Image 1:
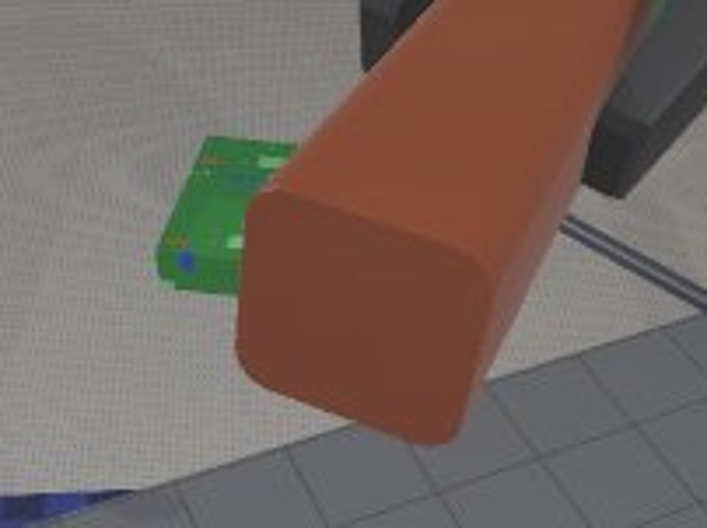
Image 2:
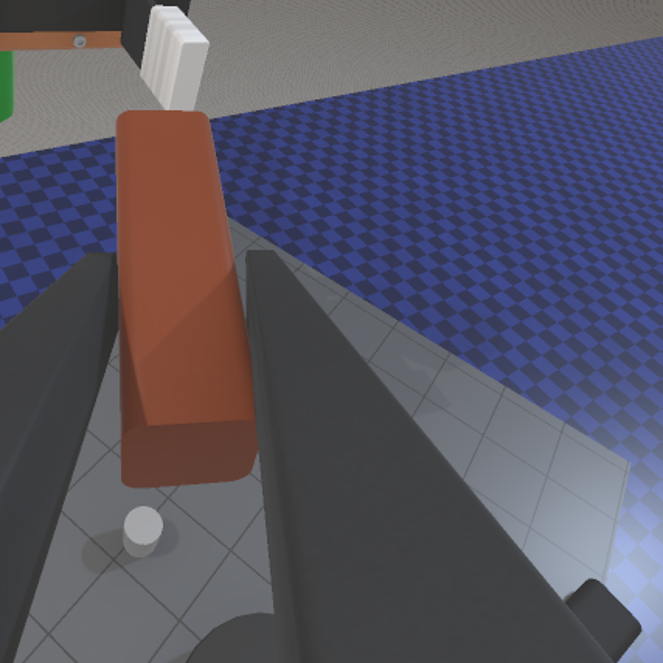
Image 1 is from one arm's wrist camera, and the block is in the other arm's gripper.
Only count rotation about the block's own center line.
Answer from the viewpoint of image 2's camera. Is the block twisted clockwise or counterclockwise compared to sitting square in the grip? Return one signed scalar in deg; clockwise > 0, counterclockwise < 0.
7

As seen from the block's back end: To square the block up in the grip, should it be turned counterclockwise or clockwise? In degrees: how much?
counterclockwise, 7°
